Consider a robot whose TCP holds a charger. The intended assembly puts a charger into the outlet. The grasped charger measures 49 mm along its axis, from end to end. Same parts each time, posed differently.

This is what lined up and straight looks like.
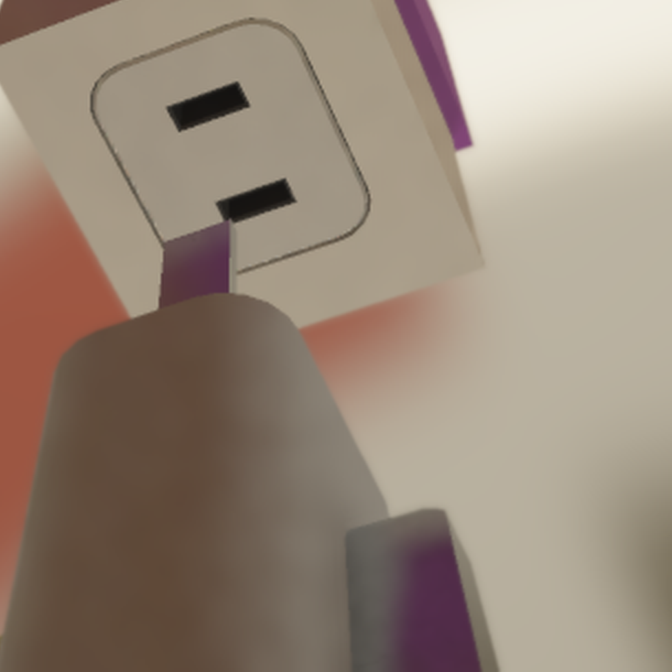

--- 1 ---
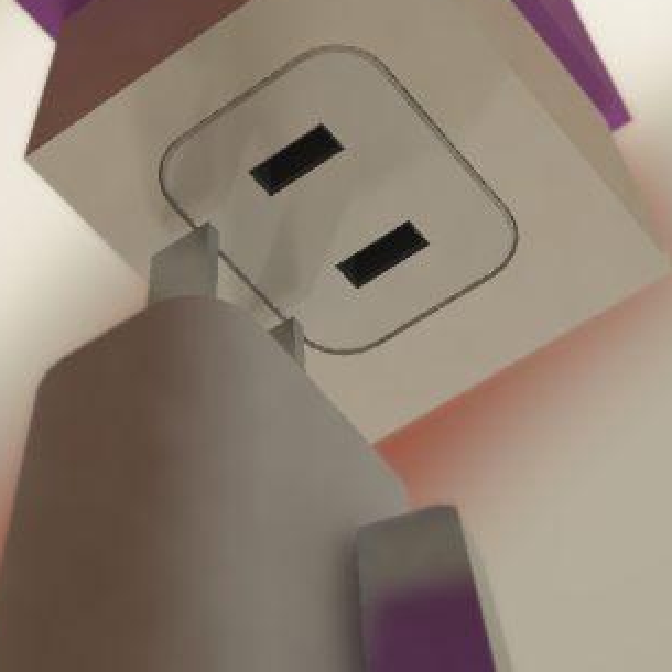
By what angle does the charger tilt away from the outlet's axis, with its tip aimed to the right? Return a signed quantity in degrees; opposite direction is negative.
0
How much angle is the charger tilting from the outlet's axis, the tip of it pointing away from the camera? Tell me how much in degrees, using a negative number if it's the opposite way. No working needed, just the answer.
0

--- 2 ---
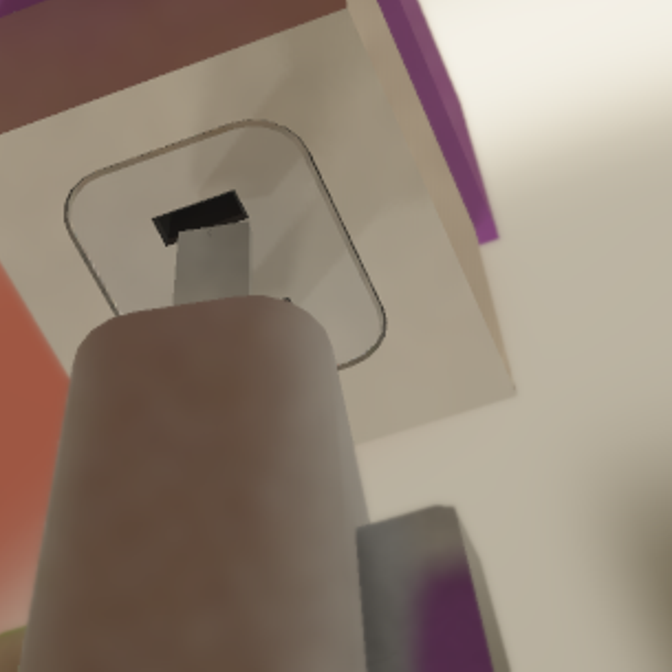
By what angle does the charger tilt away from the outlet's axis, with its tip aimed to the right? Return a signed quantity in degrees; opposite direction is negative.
0
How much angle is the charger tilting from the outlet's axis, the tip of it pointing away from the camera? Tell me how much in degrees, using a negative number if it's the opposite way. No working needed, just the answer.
0
